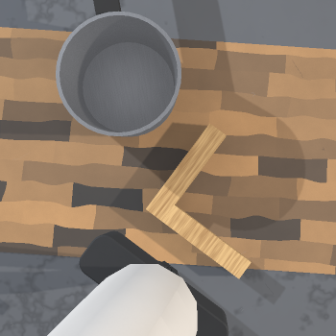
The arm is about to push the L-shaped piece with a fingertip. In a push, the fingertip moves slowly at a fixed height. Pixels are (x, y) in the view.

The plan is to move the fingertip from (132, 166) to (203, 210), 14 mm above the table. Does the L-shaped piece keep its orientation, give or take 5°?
Yes
